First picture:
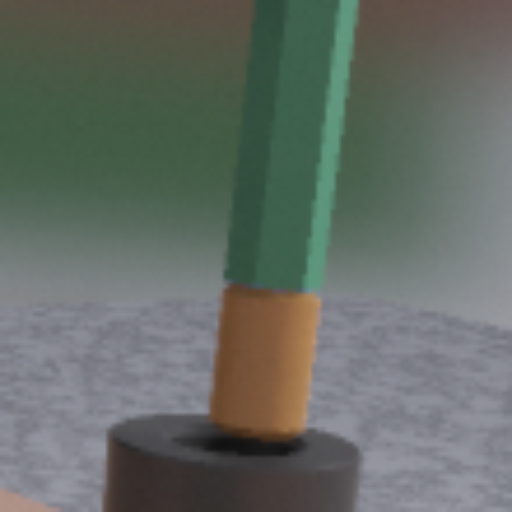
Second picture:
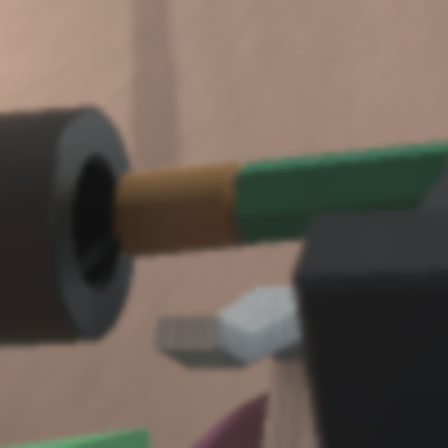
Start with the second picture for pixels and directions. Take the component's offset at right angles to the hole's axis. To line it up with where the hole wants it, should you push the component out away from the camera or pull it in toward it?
Pull in
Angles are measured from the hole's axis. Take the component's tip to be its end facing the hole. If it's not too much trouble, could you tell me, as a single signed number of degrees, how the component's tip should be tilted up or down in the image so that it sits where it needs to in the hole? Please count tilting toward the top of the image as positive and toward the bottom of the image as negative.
+2°
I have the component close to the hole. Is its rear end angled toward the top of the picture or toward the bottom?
Top
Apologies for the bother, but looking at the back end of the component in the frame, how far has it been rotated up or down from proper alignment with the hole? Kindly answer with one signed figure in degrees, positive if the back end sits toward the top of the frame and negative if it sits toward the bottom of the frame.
+2°
